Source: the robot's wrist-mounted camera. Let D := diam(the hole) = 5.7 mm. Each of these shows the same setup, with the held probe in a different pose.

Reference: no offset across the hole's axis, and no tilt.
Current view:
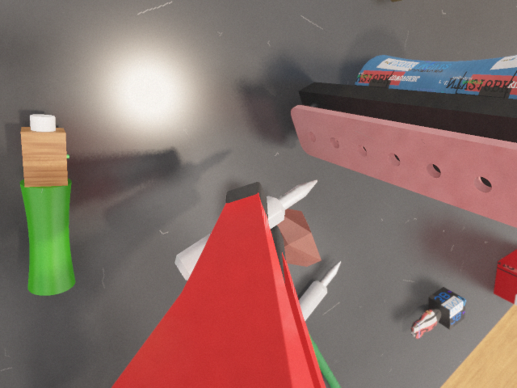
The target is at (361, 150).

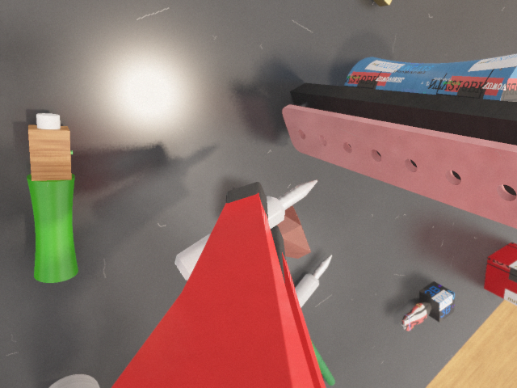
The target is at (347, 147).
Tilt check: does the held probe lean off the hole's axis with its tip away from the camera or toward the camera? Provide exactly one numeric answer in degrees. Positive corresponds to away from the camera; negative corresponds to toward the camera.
0

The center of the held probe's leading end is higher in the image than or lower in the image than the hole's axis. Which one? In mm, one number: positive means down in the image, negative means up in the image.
4.6
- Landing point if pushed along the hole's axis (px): (364, 149)

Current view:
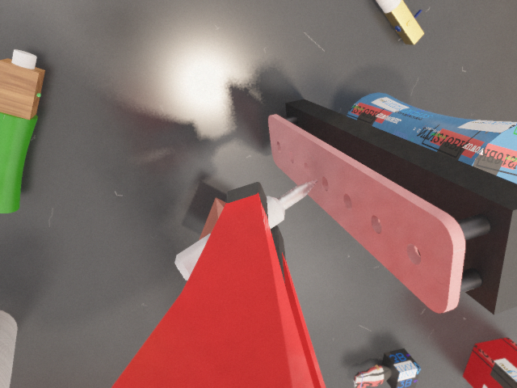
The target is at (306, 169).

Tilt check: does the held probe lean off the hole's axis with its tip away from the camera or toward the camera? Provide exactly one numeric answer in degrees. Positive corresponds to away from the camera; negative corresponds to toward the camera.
6

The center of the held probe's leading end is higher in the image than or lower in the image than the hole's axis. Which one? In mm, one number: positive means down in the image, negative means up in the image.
5.5
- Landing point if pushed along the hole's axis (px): (317, 180)

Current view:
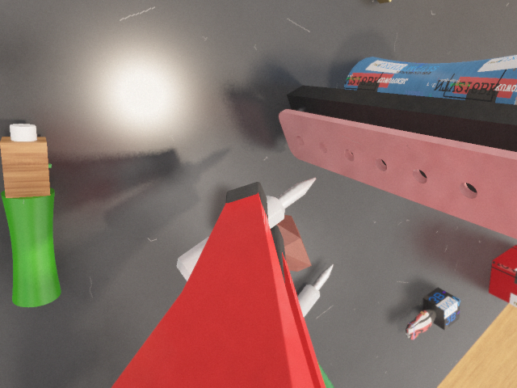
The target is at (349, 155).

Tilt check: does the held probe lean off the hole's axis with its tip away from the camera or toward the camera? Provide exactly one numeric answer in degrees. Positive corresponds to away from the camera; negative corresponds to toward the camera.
0

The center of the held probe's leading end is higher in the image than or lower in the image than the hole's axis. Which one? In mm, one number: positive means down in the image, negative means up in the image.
-0.1
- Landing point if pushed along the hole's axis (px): (348, 155)

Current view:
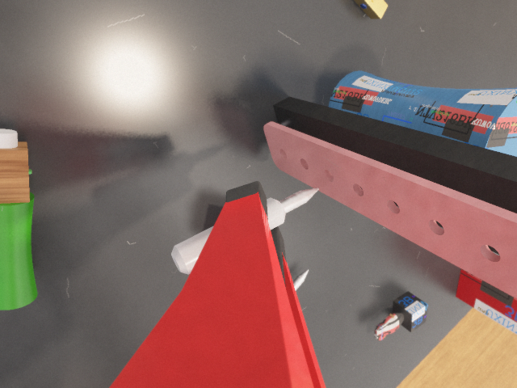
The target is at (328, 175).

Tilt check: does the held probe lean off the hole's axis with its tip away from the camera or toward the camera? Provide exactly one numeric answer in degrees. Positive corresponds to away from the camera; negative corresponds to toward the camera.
4

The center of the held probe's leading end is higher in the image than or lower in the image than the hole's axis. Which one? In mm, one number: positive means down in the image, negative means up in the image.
2.1
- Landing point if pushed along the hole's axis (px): (336, 177)

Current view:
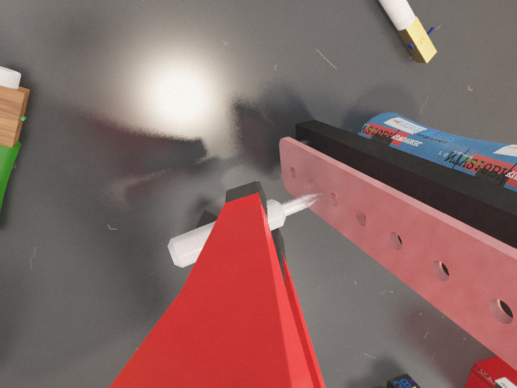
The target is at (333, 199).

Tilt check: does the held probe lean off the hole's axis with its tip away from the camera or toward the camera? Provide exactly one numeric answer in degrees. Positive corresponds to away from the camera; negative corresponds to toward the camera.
-3

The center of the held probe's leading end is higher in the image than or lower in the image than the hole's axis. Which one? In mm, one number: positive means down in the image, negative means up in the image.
-3.5
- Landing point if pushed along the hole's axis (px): (324, 193)

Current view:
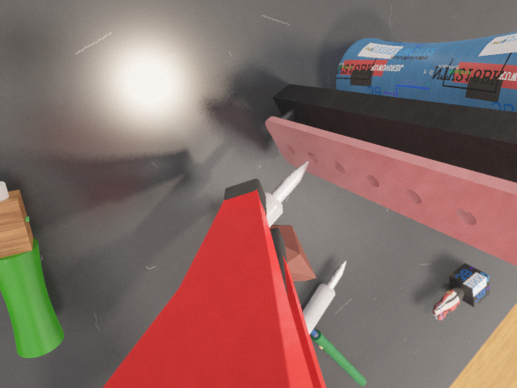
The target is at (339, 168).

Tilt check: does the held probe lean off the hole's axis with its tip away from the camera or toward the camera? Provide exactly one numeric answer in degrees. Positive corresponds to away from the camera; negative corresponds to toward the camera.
-7

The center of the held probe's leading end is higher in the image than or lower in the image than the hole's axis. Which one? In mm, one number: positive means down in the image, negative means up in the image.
-9.6
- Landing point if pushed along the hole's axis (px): (321, 150)

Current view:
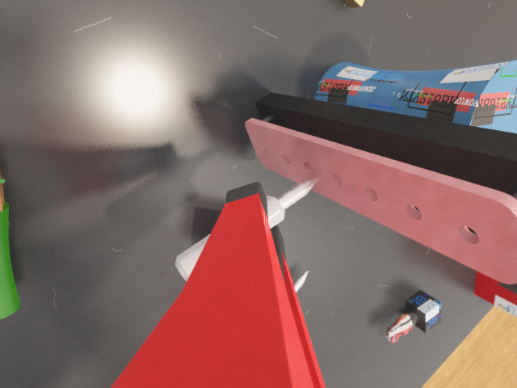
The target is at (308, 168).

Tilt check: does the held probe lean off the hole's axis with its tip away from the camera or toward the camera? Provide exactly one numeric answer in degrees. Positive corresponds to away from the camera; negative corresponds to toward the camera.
-5

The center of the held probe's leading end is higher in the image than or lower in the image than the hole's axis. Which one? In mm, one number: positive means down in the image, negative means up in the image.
5.4
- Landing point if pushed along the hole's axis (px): (321, 175)
